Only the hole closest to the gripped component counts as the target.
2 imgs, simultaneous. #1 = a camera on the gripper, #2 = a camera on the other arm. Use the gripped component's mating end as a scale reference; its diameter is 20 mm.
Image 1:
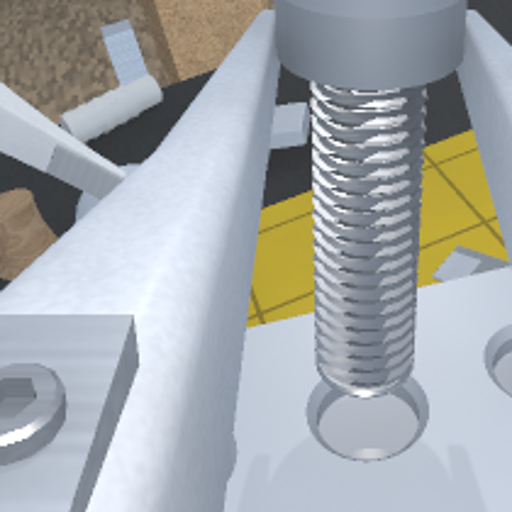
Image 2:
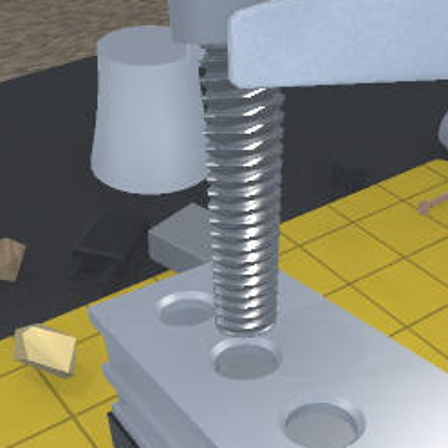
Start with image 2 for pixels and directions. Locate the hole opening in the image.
(245, 357)

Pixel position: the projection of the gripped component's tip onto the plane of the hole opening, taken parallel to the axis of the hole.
(245, 357)

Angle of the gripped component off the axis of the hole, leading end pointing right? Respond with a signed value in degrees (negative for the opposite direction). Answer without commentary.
1

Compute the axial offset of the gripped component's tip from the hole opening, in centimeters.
1.24 cm

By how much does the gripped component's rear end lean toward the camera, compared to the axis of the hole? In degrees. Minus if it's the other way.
-3

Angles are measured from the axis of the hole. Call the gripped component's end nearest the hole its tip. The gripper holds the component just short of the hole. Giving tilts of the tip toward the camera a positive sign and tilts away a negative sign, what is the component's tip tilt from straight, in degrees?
+3°

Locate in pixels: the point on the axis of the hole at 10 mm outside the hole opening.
(245, 330)

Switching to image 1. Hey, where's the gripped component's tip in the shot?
(364, 361)

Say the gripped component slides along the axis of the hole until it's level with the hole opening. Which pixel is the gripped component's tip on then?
(366, 408)

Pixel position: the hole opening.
(367, 408)

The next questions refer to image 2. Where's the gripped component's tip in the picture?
(245, 323)

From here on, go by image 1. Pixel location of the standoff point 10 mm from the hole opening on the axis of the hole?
(365, 370)
